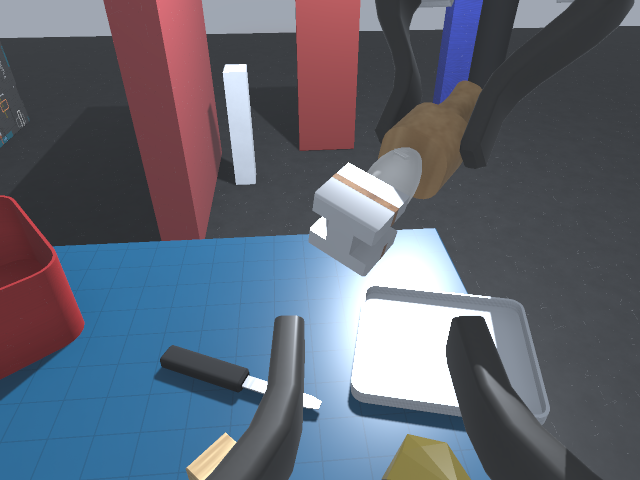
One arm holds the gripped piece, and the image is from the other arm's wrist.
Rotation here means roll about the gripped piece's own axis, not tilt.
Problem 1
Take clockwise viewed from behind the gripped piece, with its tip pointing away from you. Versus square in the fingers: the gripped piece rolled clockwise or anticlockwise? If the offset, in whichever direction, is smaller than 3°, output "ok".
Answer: anticlockwise

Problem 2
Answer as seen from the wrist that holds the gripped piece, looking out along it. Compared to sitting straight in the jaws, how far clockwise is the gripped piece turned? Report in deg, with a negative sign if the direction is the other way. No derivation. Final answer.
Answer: -20.2
